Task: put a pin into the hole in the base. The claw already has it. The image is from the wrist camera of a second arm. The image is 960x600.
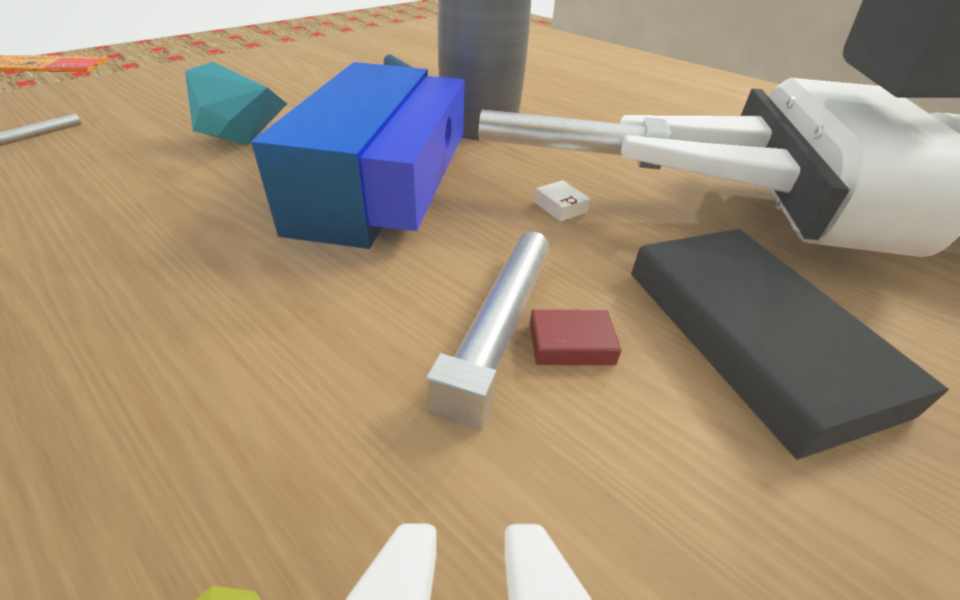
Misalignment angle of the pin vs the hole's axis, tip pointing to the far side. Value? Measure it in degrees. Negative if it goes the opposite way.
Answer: -0.1

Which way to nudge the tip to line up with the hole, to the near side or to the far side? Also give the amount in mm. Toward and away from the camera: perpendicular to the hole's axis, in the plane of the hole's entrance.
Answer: Hard to tell from this view: probably between 7.0 mm to the near side and 4.0 mm to the far side. A closer look or another angle would help.
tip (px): (481, 125)
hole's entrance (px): (448, 132)
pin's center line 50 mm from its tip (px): (588, 136)
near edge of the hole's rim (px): (445, 132)
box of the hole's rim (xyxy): [445, 116, 451, 148]
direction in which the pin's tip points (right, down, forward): [-0.99, -0.14, 0.09]

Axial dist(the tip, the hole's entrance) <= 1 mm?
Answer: no
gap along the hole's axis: 15.6 mm
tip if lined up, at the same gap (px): (480, 136)
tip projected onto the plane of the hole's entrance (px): (448, 121)
